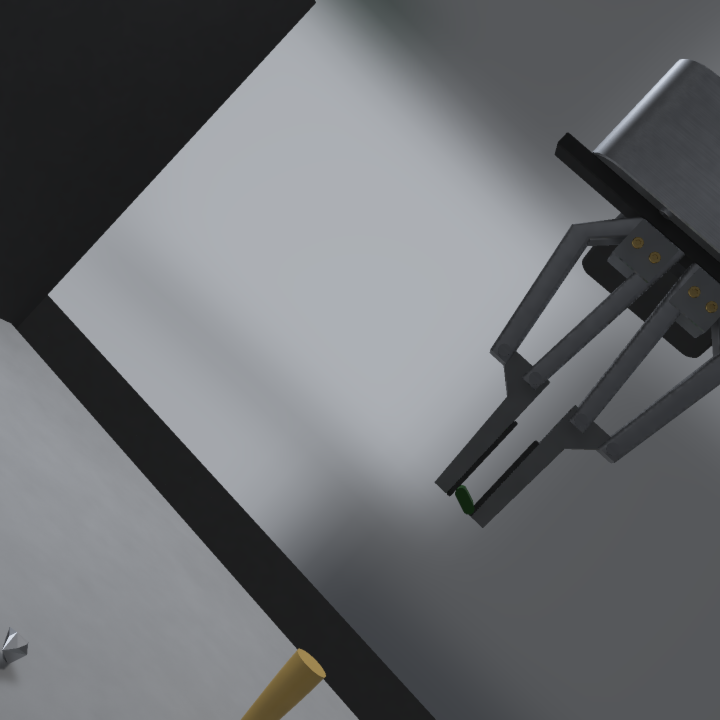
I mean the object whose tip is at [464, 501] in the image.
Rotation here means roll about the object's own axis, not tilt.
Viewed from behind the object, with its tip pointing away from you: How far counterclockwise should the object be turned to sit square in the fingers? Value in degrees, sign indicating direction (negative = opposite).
-20

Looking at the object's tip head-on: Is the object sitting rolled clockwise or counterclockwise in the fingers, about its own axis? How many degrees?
20° clockwise

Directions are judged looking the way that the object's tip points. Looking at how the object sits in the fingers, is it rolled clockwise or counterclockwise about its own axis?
Counterclockwise

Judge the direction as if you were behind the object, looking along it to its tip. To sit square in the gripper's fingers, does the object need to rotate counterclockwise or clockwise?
Clockwise
